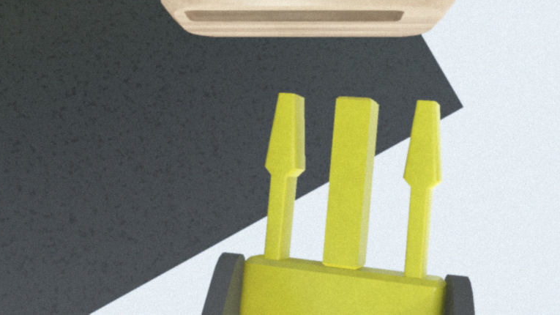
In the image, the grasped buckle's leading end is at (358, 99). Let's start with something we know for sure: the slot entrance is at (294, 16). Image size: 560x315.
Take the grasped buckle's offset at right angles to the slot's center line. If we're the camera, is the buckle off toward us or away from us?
away from us
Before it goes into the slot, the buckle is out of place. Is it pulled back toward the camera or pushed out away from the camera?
Pushed out
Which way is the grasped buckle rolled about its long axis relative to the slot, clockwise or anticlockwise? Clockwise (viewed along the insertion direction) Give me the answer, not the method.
Anticlockwise
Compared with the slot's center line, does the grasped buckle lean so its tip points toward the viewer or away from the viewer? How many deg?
1° toward
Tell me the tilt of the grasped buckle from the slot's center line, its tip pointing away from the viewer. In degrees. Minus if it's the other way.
-1
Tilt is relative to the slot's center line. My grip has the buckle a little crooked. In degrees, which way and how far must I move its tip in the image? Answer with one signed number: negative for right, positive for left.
5°
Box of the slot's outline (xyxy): [182, 10, 405, 21]
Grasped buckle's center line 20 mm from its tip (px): (348, 211)
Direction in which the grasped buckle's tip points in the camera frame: [0.09, -0.99, 0.08]
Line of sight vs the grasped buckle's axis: 83°
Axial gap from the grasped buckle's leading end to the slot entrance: 9.4 mm
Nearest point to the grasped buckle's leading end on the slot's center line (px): (294, 79)
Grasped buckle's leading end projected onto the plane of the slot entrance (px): (357, 47)
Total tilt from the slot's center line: 5°
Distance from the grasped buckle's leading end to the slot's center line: 25.5 mm
